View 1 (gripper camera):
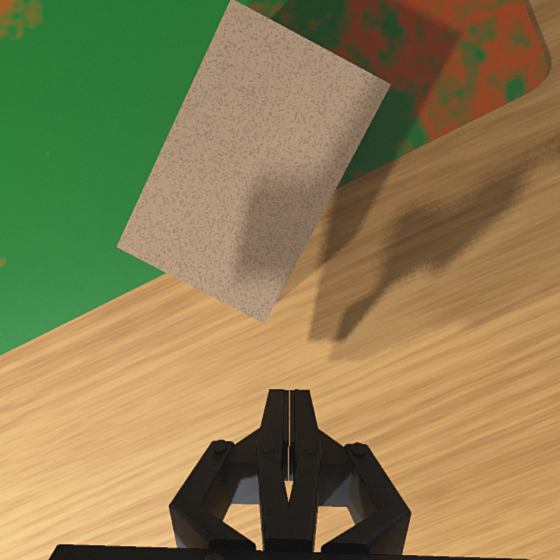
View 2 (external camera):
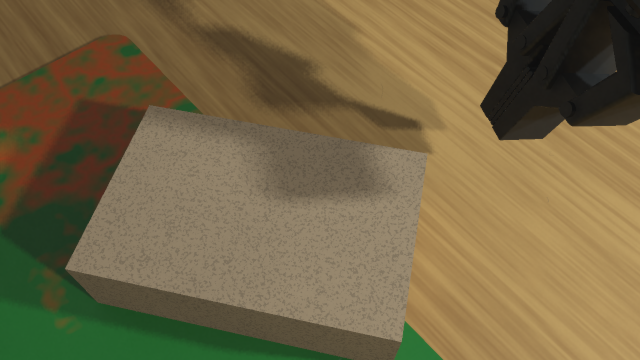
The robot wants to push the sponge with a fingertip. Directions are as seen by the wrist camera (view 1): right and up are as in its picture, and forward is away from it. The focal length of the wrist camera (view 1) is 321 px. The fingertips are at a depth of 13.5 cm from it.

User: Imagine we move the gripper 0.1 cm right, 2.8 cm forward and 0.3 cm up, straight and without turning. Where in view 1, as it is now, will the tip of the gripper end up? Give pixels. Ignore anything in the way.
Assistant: (289, 381)

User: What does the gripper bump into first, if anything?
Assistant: The table

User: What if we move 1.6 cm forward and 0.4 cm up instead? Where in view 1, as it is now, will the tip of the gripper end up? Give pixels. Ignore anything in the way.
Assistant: (288, 386)

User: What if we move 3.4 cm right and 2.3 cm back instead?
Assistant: (388, 434)

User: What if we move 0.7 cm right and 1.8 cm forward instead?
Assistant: (303, 392)

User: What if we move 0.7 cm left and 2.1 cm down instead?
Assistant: (272, 459)

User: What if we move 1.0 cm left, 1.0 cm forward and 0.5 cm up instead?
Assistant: (266, 387)

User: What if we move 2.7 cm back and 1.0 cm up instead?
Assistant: (291, 411)

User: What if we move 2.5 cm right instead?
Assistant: (347, 408)
